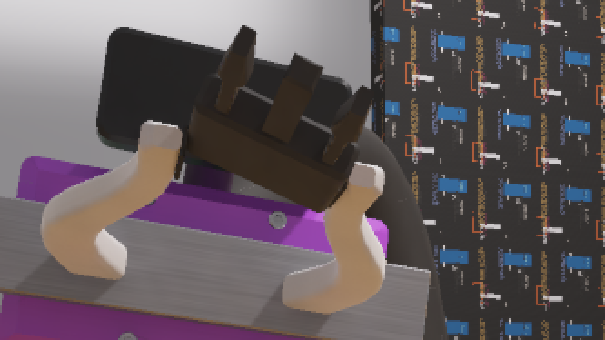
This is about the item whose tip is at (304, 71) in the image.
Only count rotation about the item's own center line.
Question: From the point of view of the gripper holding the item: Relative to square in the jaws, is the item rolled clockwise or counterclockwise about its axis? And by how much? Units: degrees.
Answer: Counterclockwise, 15.7°
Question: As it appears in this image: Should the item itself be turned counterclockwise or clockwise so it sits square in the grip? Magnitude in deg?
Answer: Counterclockwise, 15.7°
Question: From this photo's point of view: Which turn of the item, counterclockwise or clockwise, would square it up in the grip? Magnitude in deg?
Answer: Counterclockwise, 15.7°
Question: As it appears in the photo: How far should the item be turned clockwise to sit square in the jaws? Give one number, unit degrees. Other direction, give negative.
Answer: -15.7
